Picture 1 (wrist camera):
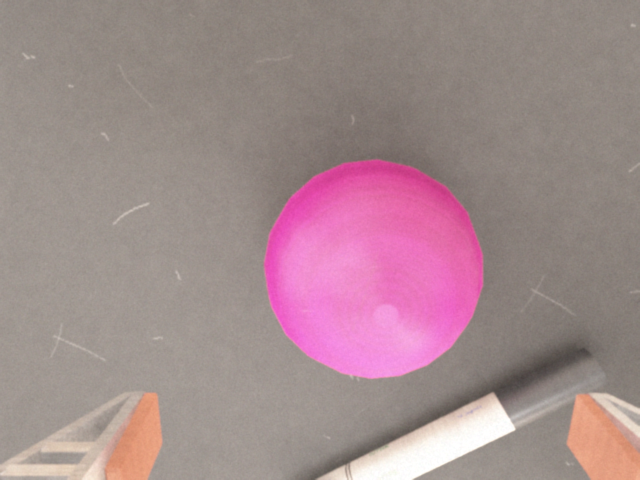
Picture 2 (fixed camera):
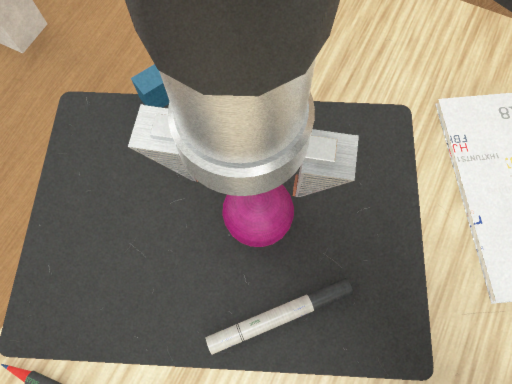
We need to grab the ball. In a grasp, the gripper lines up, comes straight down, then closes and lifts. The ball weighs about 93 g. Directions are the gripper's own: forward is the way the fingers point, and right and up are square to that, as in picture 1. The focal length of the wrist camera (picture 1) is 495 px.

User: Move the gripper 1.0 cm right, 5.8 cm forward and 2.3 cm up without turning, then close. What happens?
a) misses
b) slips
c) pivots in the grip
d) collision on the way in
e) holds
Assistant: b

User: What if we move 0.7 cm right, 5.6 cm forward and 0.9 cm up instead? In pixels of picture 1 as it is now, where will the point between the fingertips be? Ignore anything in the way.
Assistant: (374, 262)

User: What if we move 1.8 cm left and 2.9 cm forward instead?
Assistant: (277, 337)
